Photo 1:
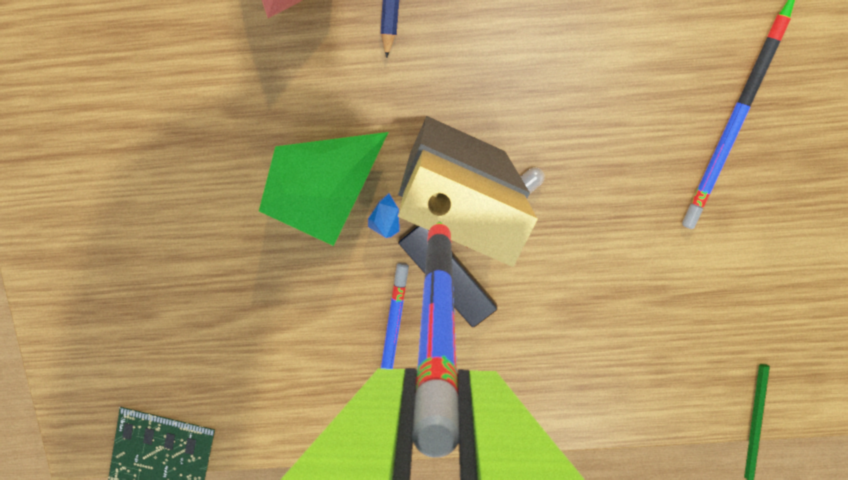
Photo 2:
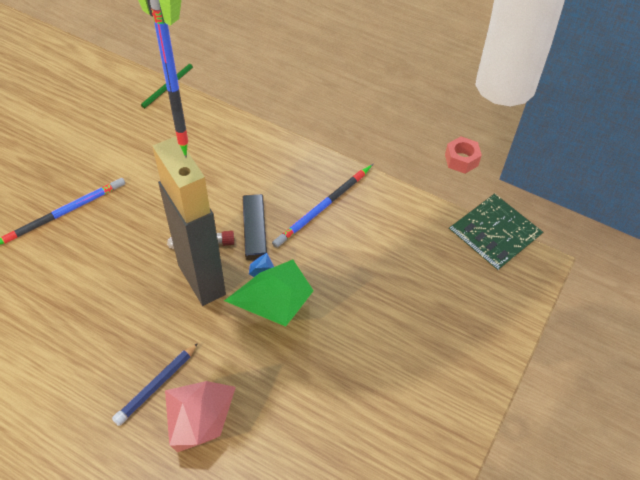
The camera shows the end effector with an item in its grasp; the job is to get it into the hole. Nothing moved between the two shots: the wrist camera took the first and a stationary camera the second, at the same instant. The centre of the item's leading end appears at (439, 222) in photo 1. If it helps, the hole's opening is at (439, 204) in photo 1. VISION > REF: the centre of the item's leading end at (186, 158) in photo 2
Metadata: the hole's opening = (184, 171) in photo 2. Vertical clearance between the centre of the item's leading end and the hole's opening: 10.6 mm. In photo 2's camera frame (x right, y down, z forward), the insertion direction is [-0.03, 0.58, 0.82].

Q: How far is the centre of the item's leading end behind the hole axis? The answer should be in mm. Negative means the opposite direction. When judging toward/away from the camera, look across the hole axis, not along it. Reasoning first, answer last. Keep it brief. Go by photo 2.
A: Photo 2: leading end at (186, 158), hole at (184, 171)
Photo 1: leading end at (439, 222), hole at (439, 204)
Let g be the gap along the axis, d the offset away from photo 2's camera, and s the offset to the right in photo 2
s ≈ 3.0 mm
In photo 2 it looks 9.1 mm out along the axis: 0.66 g + 0.75 d = 9.1
In photo 1 it looks 0.1 mm across the axis (right is positive): 0.75 d - 0.66 s = 0.1
Solving: g = 10.6 mm, d = 2.8 mm
Answer: 2.8
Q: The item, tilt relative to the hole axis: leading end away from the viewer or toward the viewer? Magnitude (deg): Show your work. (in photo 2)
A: If it were straight, the item would be seen about 42° from end-on
It's seen about 42° from end-on
Its back end leans 42 - 42 = 0°
Answer: 0°
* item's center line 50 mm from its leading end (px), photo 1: (438, 264)
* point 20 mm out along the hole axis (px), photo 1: (439, 217)
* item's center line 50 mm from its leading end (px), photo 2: (176, 107)
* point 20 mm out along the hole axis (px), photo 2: (180, 152)
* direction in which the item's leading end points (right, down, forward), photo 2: [-0.03, 0.57, 0.82]
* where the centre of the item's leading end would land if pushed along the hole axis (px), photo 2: (187, 168)
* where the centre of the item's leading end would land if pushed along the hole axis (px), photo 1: (439, 215)
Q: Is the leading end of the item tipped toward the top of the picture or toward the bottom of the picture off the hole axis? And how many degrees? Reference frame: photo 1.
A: 0°
